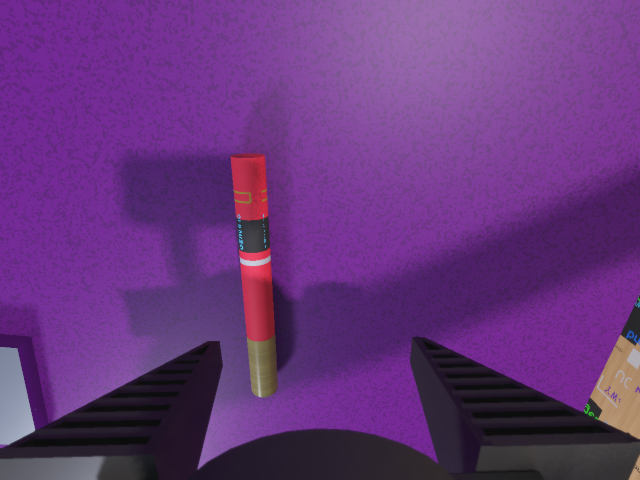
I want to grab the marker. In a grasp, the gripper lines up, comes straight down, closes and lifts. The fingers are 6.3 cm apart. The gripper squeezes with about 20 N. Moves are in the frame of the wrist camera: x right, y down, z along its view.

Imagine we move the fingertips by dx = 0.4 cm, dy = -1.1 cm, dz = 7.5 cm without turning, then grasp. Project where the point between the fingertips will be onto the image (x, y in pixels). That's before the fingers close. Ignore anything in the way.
[324, 286]

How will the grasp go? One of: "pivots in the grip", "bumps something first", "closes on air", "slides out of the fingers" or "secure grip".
bumps something first

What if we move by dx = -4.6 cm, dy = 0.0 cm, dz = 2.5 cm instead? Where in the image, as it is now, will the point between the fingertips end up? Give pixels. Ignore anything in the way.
[202, 331]

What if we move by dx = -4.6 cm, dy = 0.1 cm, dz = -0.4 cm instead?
[171, 360]

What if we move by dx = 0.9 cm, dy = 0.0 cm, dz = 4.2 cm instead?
[337, 321]

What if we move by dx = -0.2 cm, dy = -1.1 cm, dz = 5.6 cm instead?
[314, 293]
